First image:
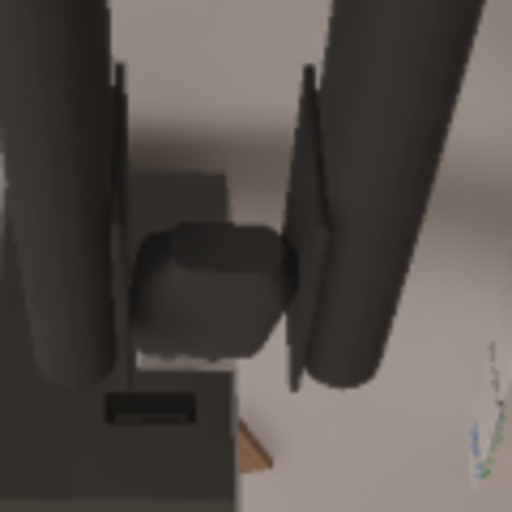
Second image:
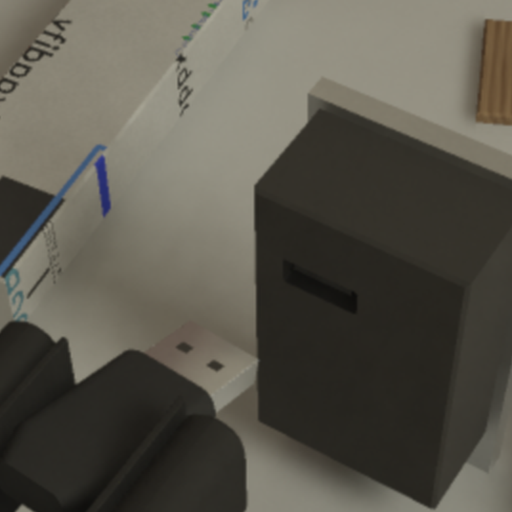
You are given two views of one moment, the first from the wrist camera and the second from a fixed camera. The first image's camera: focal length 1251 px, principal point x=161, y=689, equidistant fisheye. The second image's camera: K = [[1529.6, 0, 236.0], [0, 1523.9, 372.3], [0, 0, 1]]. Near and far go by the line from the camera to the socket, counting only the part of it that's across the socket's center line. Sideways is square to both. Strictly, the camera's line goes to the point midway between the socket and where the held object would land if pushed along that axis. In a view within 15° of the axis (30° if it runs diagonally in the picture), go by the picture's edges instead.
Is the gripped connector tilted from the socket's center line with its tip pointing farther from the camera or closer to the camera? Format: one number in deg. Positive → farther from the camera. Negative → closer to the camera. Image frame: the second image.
14

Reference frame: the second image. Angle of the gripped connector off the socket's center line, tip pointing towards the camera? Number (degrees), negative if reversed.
-14

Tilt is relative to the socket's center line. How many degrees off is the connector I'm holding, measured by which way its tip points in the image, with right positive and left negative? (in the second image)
11°

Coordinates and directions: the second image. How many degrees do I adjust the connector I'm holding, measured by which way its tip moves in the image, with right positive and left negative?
-11°

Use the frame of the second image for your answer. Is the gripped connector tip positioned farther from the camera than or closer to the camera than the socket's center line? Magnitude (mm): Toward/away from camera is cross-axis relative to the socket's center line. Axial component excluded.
0.7 mm closer

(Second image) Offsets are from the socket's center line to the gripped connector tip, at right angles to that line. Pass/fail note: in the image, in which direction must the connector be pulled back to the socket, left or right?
Right
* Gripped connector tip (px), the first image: x=185, y=352
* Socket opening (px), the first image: x=150, y=408
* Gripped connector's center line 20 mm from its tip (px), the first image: x=203, y=306
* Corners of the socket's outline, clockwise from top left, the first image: x=105, y=393, x=196, y=392, x=196, y=424, x=104, y=424
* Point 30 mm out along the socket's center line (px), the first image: x=148, y=284
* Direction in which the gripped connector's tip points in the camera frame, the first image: [-0.08, -0.01, 1.00]
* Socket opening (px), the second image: x=319, y=286
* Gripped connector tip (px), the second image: x=222, y=351
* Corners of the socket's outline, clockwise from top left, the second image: x=282, y=258, x=357, y=293, x=356, y=315, x=282, y=280
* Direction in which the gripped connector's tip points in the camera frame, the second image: [0.58, -0.45, 0.68]
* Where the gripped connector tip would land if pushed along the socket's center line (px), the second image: x=293, y=262
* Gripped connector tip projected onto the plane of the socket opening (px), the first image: x=183, y=425

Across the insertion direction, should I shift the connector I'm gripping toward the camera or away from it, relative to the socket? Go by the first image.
I should shift it away from the camera.

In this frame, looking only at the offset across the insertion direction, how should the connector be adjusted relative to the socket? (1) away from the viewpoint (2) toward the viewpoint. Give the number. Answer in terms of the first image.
1
